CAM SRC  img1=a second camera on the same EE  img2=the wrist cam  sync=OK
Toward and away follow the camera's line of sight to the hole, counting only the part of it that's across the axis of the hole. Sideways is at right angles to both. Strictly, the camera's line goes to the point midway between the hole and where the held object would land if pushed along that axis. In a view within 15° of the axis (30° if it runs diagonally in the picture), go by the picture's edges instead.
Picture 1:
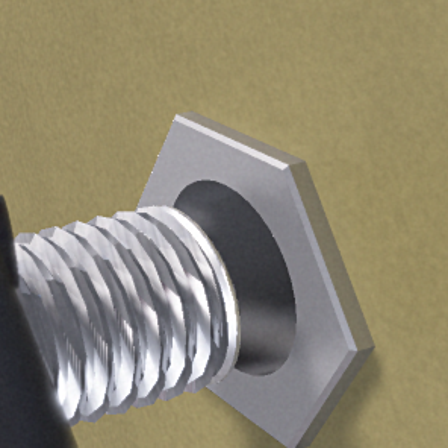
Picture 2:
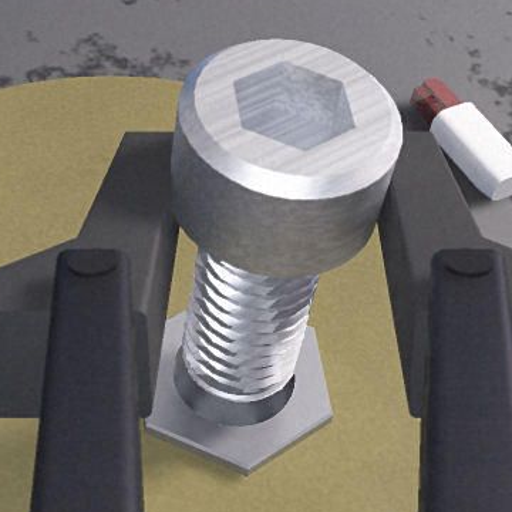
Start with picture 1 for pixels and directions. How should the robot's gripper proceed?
It's lined up and straight, so push it straight in.
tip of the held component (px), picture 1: x=186, y=292
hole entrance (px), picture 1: x=228, y=276
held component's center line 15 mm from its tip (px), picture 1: x=39, y=329
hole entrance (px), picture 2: x=234, y=372
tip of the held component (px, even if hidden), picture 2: x=238, y=355
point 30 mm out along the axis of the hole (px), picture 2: x=263, y=233
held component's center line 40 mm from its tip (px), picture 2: x=283, y=150
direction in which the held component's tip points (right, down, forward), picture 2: [-0.15, 0.68, 0.72]
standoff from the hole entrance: 5.0 mm
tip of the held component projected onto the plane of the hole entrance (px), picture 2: x=233, y=376
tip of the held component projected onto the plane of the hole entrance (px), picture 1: x=232, y=280
